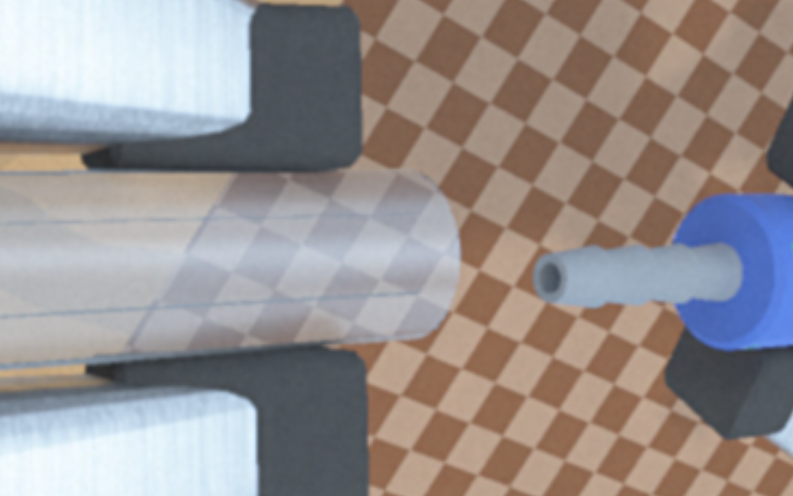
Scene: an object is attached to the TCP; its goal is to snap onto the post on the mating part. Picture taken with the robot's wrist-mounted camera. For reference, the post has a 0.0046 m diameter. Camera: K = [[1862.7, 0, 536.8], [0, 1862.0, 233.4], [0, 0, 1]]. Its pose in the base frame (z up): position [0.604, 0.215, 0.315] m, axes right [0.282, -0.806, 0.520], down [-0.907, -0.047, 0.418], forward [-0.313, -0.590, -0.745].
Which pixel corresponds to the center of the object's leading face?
(411, 253)
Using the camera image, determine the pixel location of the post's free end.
(550, 278)
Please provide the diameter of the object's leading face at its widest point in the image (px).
170 px
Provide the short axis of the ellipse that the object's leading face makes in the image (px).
99 px
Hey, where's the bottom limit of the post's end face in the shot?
(550, 303)
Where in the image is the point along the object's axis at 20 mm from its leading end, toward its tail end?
(113, 265)
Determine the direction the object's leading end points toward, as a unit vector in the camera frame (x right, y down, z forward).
[0.77, -0.03, 0.64]
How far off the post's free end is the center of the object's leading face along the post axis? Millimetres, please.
20.4 mm
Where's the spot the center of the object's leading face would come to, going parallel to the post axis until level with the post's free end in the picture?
(640, 248)
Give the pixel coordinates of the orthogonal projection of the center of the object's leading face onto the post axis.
(322, 286)
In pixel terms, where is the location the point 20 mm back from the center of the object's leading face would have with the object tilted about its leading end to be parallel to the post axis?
(124, 260)
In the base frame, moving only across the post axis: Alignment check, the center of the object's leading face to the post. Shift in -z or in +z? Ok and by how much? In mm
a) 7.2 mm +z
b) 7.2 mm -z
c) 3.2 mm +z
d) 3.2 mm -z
b
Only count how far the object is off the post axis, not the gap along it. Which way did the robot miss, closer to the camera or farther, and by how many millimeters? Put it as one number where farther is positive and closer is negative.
-9.1 mm
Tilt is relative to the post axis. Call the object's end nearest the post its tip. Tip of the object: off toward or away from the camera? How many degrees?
Toward, 4°
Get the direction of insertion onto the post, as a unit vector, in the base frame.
[0.00, -0.99, -0.14]
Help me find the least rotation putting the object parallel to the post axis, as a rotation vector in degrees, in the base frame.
[3, 0, -2]
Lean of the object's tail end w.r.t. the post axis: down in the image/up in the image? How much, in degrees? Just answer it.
Down, 1 deg
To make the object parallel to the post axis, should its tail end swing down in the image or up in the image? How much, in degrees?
Up, 1 deg
